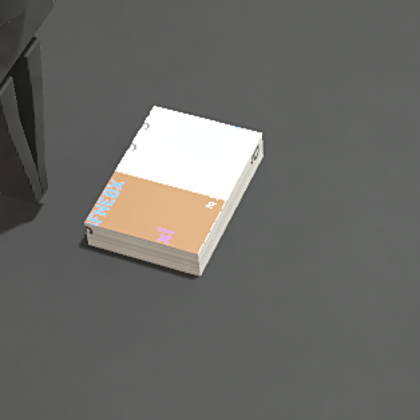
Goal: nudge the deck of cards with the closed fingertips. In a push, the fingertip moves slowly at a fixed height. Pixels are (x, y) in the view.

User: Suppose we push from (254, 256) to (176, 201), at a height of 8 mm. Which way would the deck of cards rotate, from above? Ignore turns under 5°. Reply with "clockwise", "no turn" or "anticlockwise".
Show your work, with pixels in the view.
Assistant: In the view, it goes mostly left.
The center of mass is at (176, 188).
The push's line passes below the center of mass.
Pushing left, below the center of mass, turns it clockwise.
Answer: clockwise
